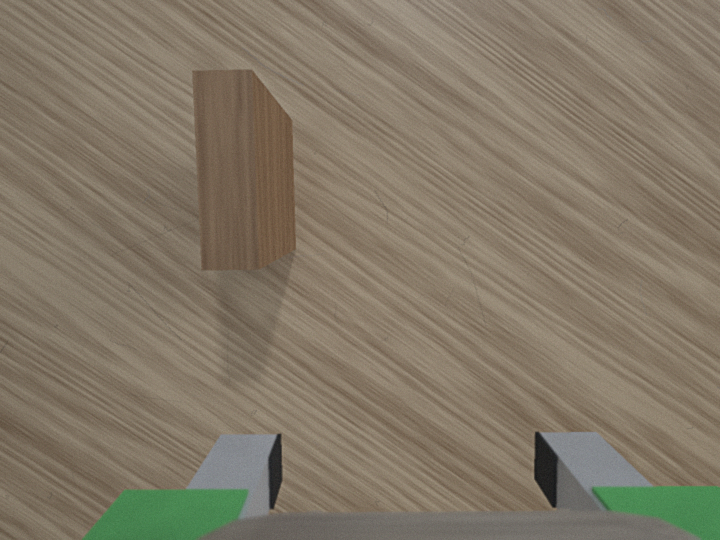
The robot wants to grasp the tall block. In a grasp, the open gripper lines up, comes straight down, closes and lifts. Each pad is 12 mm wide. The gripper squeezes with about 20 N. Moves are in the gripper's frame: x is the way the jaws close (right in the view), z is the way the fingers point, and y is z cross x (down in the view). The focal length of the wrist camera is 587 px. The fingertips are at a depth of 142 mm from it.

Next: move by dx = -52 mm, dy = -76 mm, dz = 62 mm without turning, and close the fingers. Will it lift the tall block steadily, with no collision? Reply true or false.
true

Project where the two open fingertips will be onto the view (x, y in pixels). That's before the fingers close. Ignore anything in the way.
[146, 161] and [329, 159]

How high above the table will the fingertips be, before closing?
58 mm

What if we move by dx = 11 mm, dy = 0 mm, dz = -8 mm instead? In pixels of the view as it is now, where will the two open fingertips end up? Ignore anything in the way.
[326, 472] and [593, 470]

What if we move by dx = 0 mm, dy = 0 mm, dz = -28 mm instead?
[262, 516] and [575, 514]

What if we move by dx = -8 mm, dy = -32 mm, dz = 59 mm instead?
[281, 292] and [461, 290]
